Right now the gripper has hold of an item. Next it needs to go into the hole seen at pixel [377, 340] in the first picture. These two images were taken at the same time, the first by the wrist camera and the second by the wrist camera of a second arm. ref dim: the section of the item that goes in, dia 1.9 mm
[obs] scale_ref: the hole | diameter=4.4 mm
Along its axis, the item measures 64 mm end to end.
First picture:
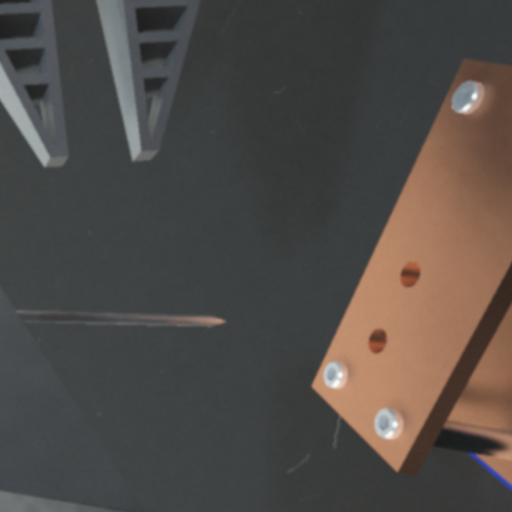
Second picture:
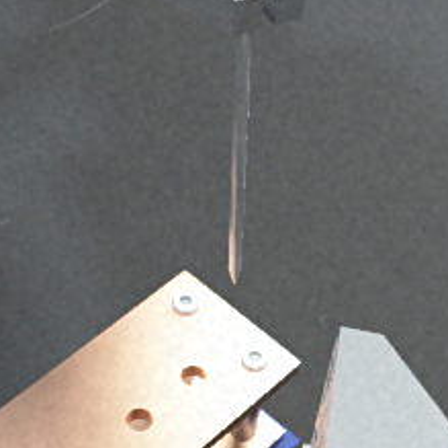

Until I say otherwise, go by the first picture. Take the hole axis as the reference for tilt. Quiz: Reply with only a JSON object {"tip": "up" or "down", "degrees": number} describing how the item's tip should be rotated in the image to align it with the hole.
{"tip": "down", "degrees": 8}
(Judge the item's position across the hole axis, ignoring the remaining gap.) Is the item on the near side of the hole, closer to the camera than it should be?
No
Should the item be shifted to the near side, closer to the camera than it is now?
Yes
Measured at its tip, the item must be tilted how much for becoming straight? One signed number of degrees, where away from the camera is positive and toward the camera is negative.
-6°
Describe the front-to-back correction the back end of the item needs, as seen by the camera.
Leaning away from the camera
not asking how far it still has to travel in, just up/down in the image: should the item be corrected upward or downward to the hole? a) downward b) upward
b
